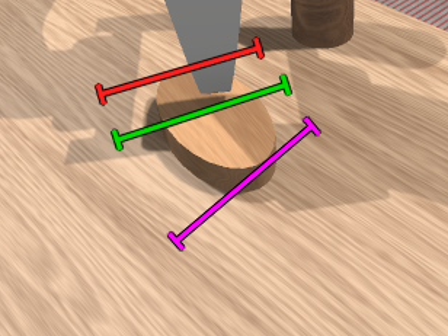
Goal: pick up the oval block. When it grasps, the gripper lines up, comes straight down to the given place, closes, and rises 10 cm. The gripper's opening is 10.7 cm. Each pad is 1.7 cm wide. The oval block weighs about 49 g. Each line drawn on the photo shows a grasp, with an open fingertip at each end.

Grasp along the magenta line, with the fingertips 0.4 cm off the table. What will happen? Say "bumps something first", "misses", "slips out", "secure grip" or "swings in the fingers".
slips out
